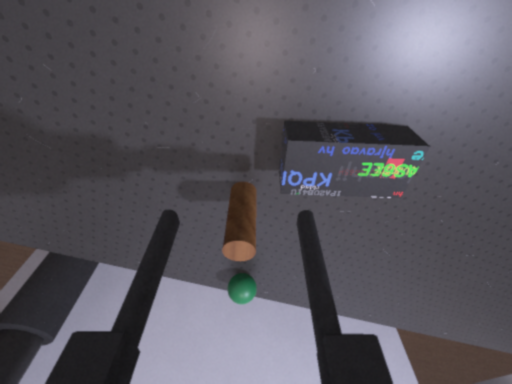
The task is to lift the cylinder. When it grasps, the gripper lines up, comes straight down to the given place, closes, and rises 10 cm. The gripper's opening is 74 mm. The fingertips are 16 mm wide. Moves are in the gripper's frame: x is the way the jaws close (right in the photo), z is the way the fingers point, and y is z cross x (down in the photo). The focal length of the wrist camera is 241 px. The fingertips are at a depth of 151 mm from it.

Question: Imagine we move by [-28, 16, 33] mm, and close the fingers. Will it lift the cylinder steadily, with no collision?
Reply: No.
